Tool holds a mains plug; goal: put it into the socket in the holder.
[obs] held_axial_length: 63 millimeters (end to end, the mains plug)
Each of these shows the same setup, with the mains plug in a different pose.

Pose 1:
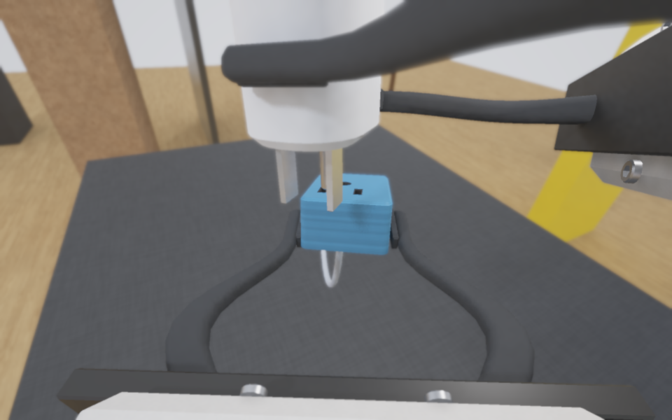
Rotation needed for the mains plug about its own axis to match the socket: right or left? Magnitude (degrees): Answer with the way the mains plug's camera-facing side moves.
Right, 15°

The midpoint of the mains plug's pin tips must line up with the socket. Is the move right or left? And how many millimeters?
Right, 6.6 mm

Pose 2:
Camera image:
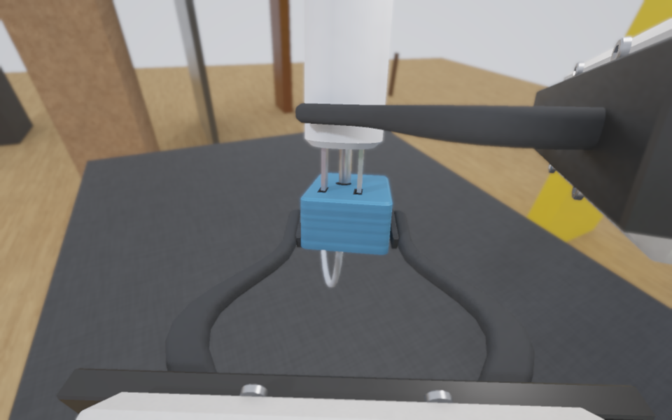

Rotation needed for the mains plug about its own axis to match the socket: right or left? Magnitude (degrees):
0°

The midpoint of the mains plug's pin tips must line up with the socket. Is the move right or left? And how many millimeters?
Left, 0.4 mm

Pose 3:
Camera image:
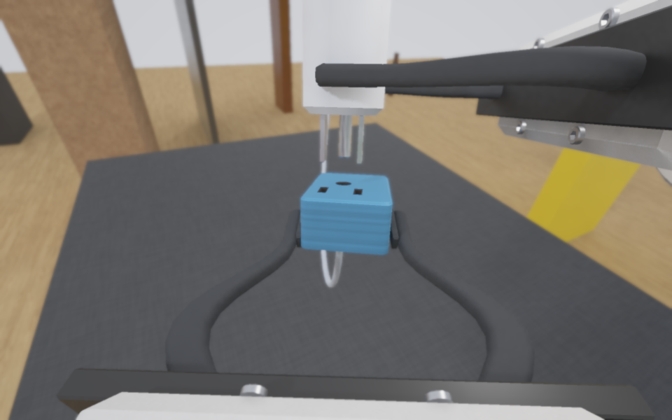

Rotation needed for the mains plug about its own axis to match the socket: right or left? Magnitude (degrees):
0°

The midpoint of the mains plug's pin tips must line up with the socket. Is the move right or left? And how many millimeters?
0.0 mm

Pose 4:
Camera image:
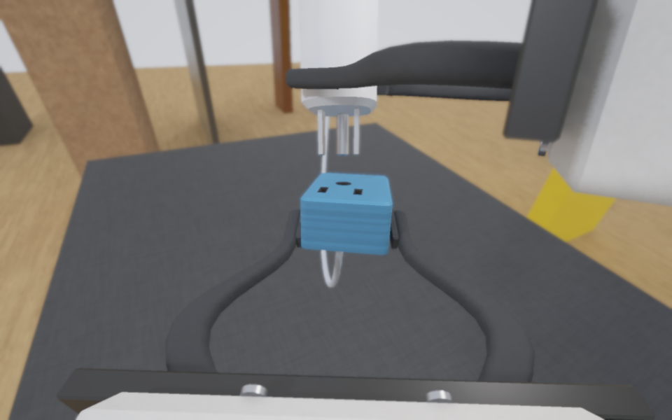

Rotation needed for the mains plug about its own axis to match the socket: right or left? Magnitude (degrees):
Right, 1°

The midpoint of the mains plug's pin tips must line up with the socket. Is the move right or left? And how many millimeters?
Right, 0.8 mm

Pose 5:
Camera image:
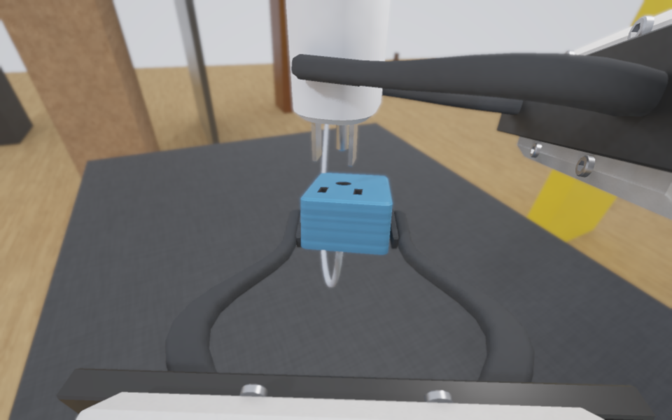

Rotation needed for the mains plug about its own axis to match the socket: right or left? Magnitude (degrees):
Right, 8°

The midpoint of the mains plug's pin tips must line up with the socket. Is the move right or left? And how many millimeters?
Right, 1.8 mm

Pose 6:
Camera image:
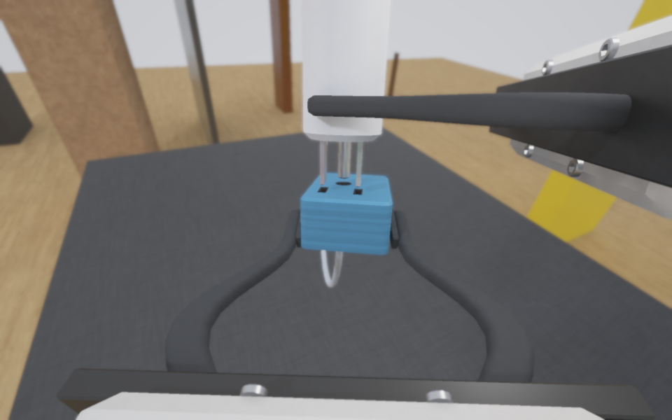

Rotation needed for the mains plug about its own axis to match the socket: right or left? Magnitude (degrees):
0°

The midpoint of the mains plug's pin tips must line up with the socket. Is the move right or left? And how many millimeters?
0.0 mm

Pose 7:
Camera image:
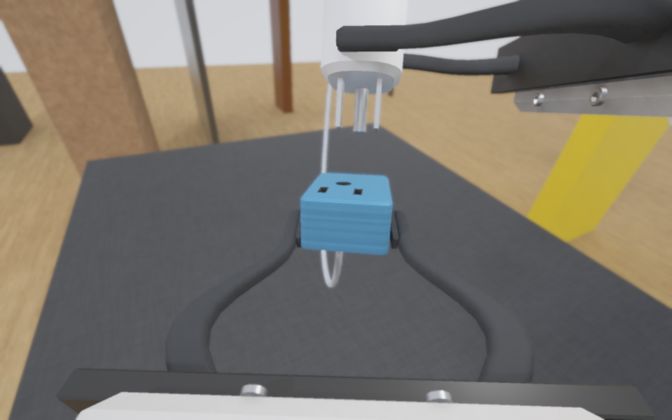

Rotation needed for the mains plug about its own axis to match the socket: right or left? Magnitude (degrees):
Right, 1°

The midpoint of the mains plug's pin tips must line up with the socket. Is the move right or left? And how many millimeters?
Left, 5.1 mm

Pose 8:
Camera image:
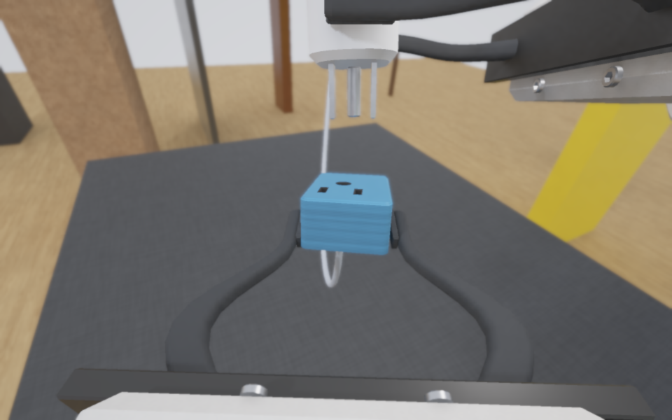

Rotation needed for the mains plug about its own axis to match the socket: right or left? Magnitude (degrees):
Left, 2°

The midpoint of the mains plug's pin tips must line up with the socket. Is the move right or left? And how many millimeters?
Left, 3.1 mm
